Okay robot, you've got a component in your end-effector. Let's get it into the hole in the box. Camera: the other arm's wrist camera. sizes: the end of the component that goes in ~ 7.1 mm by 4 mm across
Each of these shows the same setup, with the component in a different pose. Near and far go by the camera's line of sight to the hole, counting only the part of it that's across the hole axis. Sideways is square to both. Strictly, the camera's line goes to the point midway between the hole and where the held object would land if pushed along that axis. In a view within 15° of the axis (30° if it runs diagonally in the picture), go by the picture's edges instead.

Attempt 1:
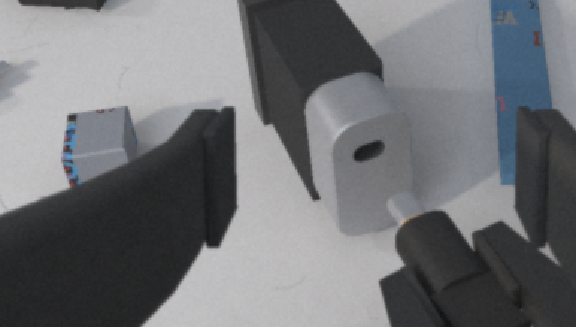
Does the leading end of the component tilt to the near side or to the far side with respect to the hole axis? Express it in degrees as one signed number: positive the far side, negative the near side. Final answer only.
0

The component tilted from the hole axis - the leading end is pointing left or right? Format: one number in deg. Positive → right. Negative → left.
0

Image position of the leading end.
(400, 198)

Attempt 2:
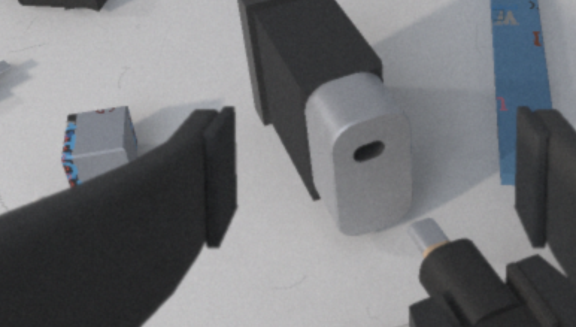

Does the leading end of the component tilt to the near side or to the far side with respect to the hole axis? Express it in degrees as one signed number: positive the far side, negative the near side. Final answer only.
-1

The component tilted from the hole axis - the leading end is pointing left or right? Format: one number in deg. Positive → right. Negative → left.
-2

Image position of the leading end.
(420, 226)

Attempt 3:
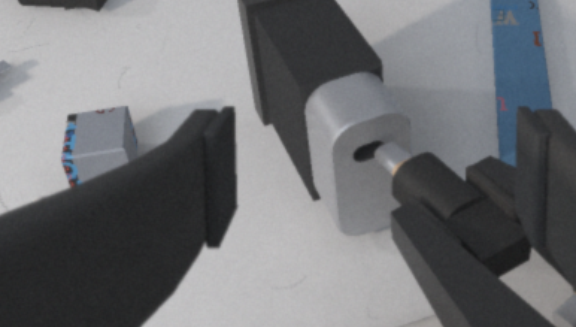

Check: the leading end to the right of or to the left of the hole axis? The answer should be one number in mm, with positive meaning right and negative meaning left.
3.6

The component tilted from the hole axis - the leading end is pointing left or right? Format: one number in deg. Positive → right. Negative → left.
-11

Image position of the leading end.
(385, 149)

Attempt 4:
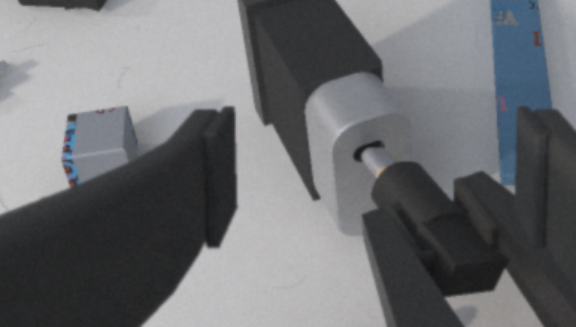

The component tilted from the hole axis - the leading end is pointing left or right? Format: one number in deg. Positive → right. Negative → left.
-5

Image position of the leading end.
(373, 154)

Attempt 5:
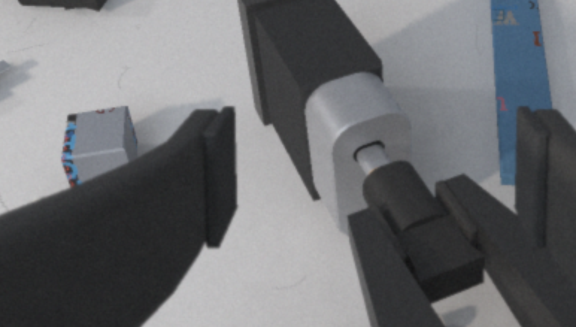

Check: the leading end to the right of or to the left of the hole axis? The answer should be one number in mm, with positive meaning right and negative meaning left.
-0.1

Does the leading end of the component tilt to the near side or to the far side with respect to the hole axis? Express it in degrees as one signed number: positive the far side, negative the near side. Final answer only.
0

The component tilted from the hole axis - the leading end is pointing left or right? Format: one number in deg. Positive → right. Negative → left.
0

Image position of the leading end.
(369, 152)

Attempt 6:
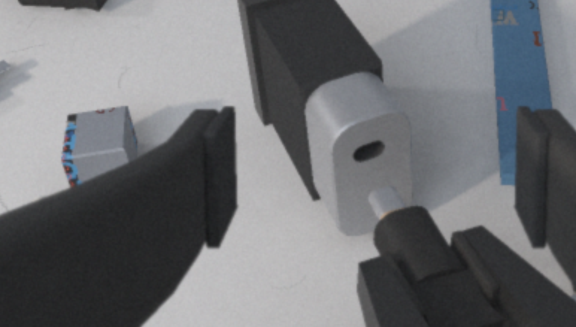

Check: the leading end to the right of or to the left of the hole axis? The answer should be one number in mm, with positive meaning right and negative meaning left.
-2.9

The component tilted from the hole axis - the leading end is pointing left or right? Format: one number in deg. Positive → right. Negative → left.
2

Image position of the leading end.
(381, 193)
